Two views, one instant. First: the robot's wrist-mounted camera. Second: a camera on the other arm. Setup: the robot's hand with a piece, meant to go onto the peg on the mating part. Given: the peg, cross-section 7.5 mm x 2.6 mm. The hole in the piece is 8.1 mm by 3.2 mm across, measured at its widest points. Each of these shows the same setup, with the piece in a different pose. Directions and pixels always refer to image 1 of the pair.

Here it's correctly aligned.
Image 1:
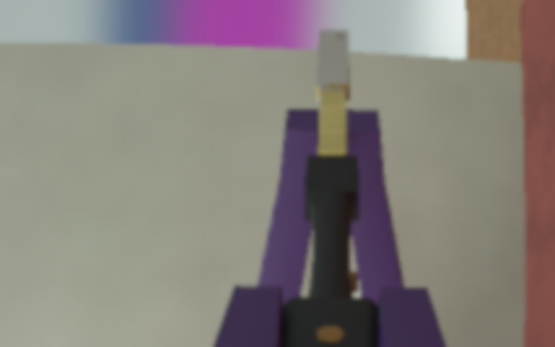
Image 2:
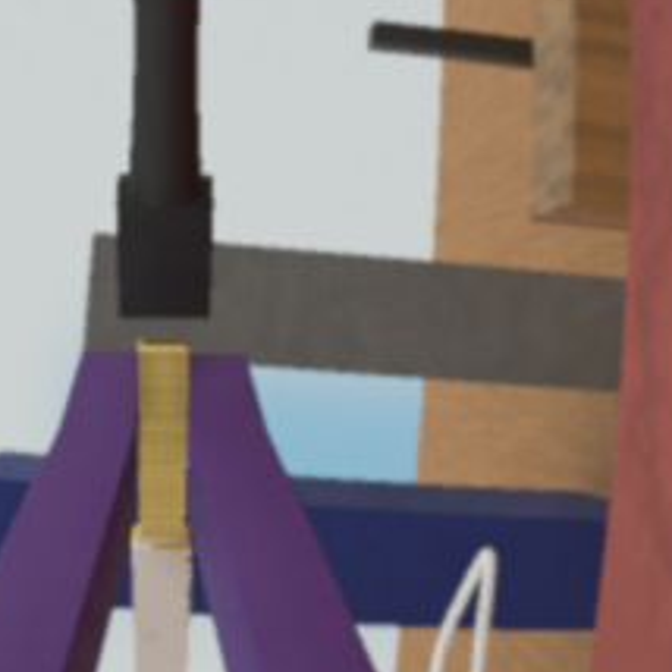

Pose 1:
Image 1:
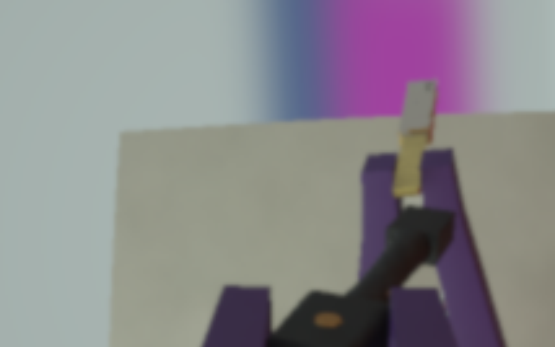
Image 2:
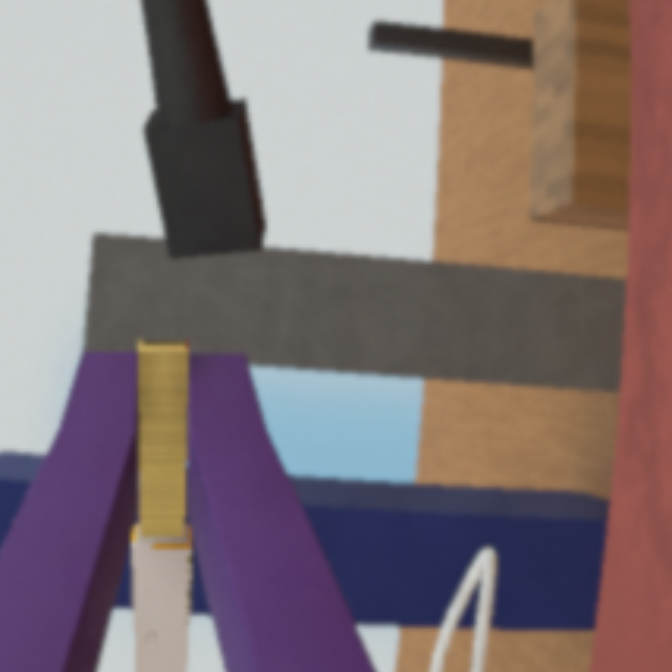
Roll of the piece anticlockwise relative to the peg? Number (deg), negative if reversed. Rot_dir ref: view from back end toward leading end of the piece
-9
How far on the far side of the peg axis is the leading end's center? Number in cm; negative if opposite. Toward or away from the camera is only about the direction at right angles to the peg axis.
-0.11
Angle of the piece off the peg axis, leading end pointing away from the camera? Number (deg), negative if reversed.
+6
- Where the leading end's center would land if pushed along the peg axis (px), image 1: (433, 193)
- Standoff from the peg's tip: 1.83 cm

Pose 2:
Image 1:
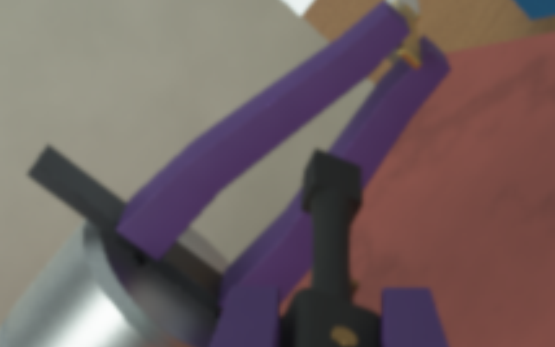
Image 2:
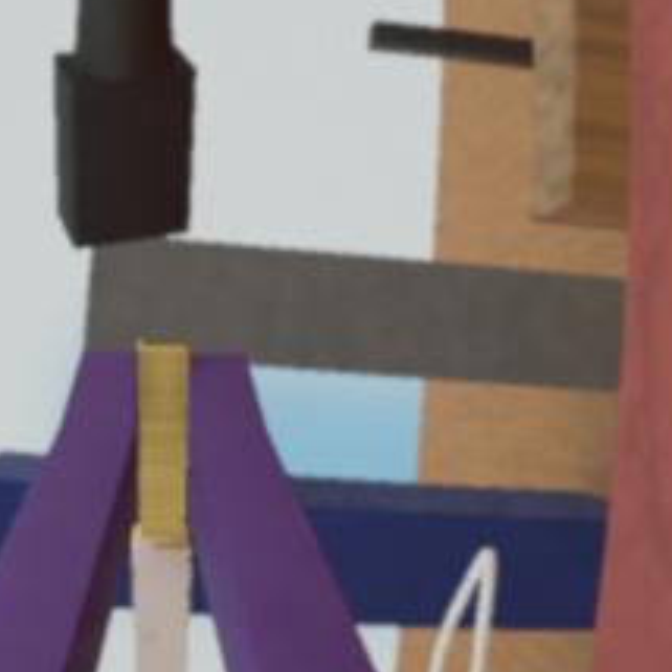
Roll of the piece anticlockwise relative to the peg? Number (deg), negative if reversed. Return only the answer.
+18
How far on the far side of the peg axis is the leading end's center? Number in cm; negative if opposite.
+1.55
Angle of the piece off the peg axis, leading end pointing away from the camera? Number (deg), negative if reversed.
0
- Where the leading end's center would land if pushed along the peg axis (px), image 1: (336, 109)
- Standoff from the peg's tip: 3.74 cm
